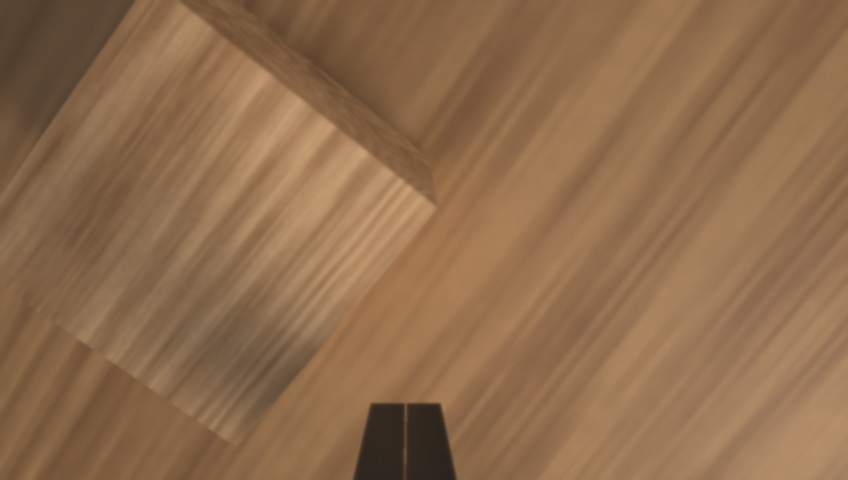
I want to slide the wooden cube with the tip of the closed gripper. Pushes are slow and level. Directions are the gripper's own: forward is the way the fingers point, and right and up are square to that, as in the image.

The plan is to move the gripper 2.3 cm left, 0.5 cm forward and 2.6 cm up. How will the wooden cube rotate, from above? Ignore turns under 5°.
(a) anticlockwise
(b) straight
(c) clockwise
b

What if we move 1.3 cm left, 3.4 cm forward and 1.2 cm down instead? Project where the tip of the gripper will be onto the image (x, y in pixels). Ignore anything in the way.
(346, 375)

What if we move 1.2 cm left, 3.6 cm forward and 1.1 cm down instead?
(350, 368)
